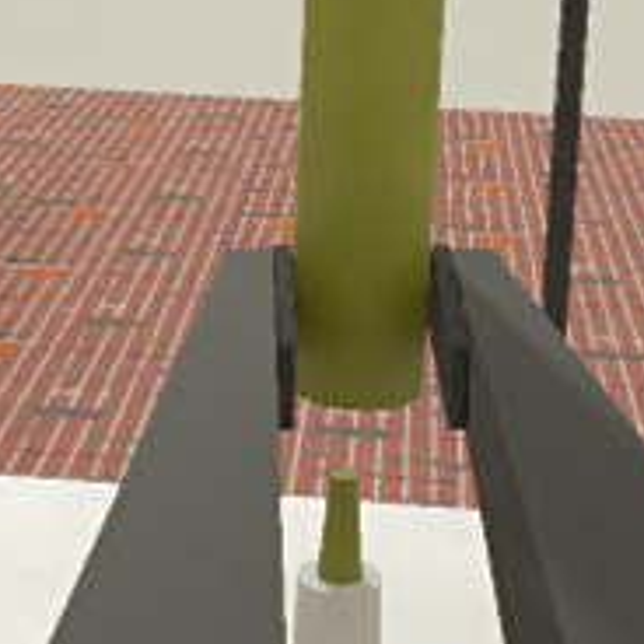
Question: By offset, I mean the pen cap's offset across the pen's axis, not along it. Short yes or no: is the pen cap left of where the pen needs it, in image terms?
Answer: No
